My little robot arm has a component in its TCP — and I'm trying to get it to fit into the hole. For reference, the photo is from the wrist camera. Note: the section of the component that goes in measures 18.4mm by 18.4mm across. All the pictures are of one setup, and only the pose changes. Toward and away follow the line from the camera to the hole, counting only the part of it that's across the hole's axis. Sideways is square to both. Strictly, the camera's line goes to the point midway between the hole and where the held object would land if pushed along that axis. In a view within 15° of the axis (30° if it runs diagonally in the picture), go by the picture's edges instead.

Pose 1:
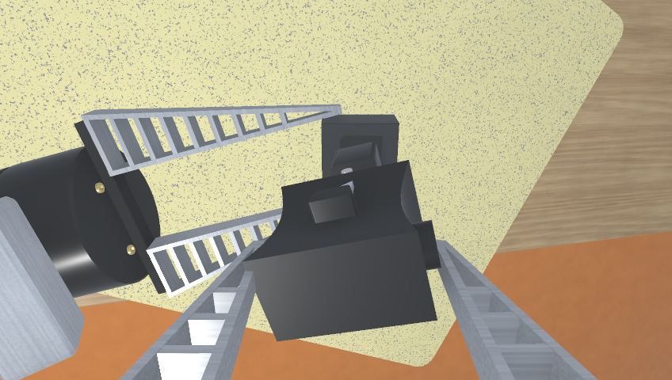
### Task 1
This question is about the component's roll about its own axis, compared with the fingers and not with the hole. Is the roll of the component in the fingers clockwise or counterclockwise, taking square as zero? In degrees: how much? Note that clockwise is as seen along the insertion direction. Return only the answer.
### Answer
15 degrees counterclockwise

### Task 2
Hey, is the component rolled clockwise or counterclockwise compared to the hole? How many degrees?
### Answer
15 degrees counterclockwise

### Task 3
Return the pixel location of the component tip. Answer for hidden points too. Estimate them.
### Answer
(360, 164)

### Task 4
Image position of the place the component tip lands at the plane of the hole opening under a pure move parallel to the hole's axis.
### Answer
(359, 160)

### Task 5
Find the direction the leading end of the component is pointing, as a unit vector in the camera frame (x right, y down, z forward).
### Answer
[0.10, -0.44, 0.89]

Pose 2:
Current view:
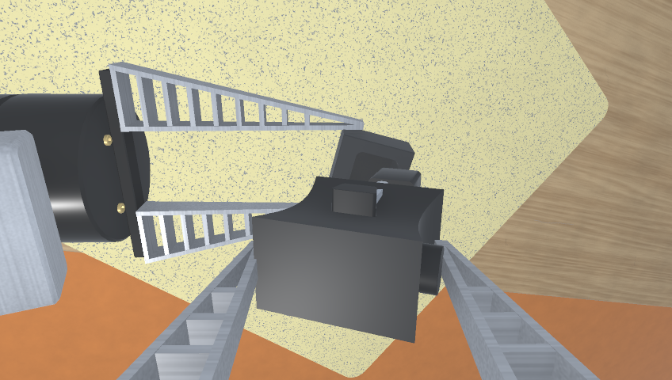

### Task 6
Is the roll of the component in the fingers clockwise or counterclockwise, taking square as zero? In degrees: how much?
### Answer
1 degree clockwise

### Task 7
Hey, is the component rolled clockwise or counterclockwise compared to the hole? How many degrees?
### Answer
15 degrees counterclockwise

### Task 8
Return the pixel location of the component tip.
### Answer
(399, 188)

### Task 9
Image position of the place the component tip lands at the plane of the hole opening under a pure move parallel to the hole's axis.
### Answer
(395, 177)

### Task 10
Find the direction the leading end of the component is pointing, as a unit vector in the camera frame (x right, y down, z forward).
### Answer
[0.33, -0.28, 0.90]

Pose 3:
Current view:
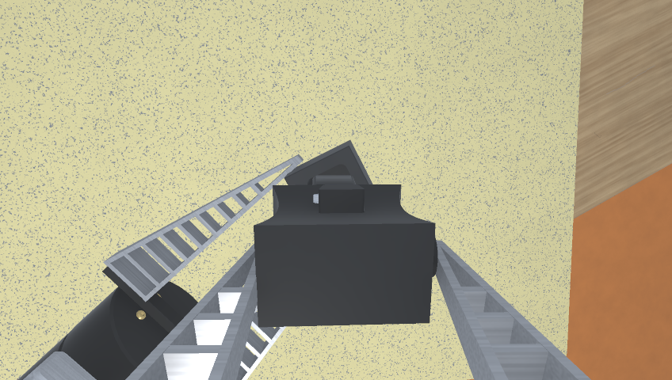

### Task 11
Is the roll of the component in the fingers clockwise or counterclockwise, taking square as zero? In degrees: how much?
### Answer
0 degrees

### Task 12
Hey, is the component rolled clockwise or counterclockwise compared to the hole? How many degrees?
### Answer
27 degrees clockwise

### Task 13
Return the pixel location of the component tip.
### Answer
(333, 194)

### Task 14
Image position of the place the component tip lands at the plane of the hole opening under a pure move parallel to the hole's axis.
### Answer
(334, 190)

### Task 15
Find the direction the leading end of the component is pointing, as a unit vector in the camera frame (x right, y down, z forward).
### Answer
[-0.05, -0.24, 0.97]

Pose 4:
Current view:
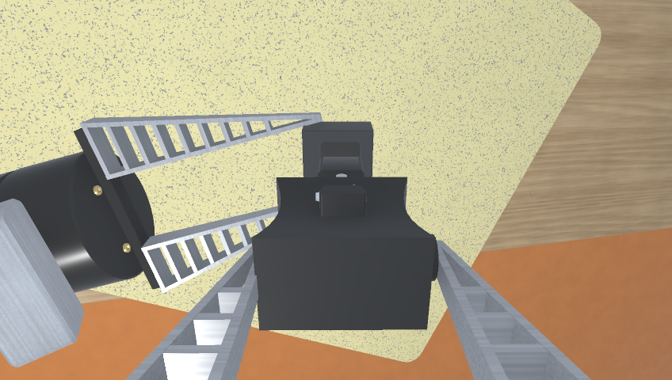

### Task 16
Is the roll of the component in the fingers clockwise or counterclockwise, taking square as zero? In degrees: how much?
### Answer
0 degrees

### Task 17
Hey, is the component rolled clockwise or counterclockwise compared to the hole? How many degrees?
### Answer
0 degrees

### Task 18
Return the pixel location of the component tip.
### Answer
(340, 175)

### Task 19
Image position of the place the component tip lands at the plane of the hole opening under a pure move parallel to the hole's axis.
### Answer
(340, 162)

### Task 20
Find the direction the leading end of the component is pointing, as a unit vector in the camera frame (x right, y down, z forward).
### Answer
[-0.01, -0.36, 0.93]

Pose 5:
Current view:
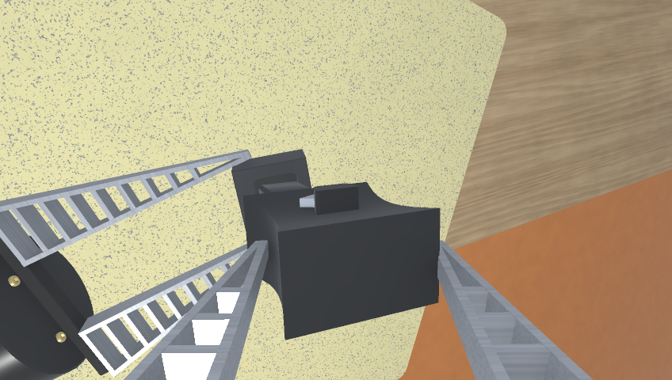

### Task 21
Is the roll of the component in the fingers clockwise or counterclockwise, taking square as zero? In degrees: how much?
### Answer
2 degrees counterclockwise

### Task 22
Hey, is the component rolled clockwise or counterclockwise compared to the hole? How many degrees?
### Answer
8 degrees clockwise

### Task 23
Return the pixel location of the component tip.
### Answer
(280, 203)

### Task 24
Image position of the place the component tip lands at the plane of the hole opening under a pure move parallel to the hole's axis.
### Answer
(279, 195)

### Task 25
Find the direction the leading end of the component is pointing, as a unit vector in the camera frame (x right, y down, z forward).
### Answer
[-0.38, -0.18, 0.91]

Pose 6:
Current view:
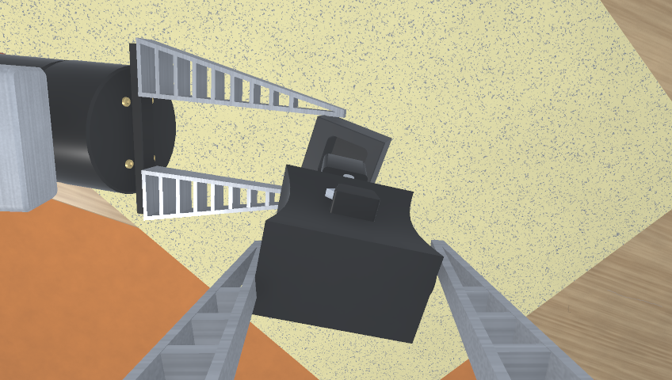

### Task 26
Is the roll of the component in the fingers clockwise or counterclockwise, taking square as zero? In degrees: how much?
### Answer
13 degrees clockwise

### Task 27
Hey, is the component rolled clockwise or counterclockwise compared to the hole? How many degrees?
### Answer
5 degrees counterclockwise

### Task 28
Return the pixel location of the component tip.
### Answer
(340, 175)

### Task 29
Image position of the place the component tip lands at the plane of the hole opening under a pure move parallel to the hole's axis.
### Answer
(347, 171)

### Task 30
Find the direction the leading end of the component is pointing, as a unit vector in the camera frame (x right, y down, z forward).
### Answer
[-0.01, -0.36, 0.93]

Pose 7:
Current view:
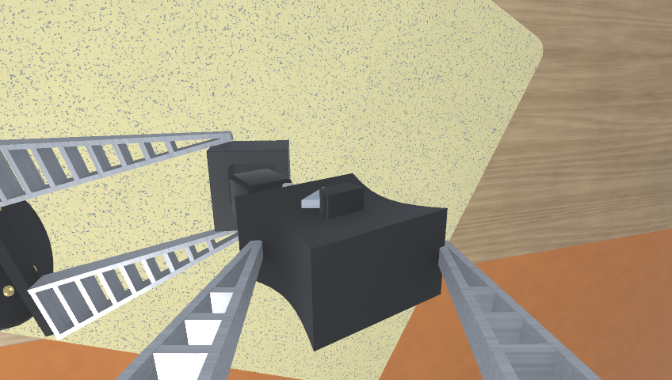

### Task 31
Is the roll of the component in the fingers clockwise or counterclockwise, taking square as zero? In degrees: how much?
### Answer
0 degrees

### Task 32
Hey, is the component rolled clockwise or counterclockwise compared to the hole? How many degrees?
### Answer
0 degrees

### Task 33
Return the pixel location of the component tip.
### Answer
(251, 191)

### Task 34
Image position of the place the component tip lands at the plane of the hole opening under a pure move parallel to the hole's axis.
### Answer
(253, 186)

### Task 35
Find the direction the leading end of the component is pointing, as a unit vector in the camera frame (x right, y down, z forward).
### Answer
[-0.57, -0.26, 0.78]

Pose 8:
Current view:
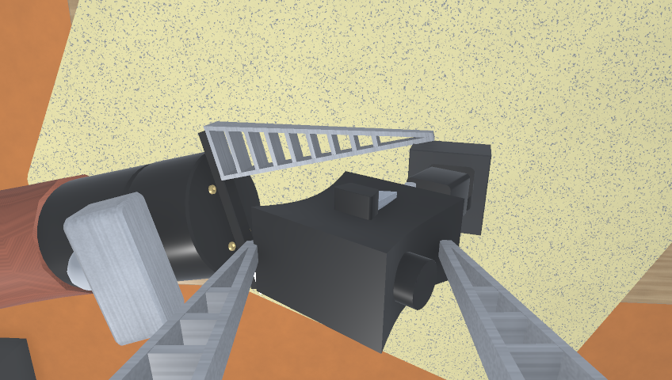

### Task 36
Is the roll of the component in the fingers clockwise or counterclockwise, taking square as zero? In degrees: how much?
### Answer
1 degree clockwise

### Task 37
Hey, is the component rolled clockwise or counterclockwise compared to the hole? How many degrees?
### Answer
0 degrees

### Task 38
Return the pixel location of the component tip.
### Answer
(447, 190)

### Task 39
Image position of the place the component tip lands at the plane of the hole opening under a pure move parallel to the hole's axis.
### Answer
(449, 182)

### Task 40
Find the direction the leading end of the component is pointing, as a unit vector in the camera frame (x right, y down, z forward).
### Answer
[0.61, -0.26, 0.75]
